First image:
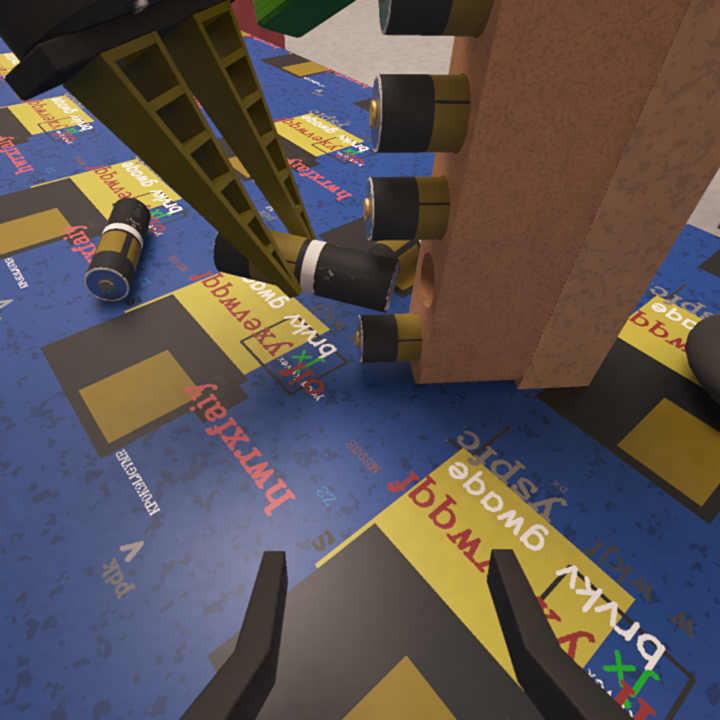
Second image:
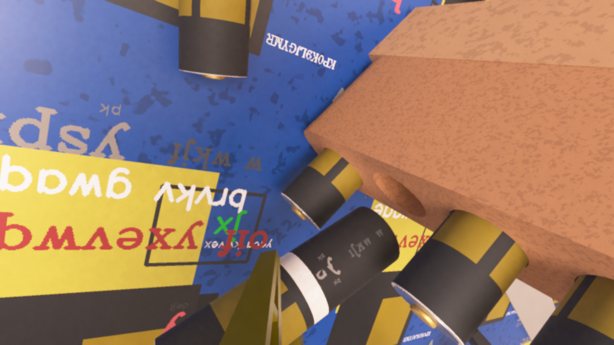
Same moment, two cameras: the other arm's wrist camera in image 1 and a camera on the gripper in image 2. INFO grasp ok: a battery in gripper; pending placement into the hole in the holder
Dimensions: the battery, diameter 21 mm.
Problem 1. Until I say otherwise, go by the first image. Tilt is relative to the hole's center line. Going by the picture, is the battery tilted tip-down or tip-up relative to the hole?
tip-down

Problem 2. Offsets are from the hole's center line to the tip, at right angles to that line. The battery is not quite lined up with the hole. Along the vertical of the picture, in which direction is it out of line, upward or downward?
Downward

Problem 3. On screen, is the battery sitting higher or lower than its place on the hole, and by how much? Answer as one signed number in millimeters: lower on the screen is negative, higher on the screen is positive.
-2.0 mm

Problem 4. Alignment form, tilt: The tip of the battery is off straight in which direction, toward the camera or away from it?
The tip is off straight by 16° toward the camera.

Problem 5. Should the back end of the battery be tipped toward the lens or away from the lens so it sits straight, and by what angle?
Toward the lens, 16°

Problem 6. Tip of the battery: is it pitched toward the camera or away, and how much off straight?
Toward, 16°

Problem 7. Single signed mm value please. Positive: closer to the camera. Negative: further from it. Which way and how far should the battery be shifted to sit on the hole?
-3.6

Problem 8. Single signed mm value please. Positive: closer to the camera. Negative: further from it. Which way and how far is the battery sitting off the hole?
3.6

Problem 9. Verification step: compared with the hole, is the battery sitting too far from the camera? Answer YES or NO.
NO
